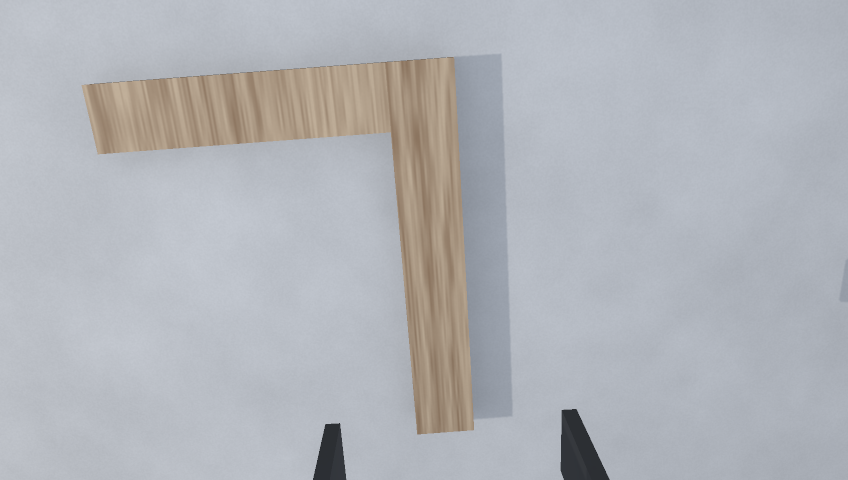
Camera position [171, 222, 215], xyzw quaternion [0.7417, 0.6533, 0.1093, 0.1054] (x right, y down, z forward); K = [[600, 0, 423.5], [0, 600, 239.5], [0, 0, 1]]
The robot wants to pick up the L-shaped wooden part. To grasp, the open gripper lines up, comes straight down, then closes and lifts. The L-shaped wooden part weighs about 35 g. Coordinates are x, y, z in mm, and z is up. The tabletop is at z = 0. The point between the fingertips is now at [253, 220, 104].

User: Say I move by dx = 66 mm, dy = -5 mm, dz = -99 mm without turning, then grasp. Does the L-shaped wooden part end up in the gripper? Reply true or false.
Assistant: true

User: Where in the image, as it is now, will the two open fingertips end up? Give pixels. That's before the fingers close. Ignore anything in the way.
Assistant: [382, 435] and [497, 428]

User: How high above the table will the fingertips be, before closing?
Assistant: 5 mm
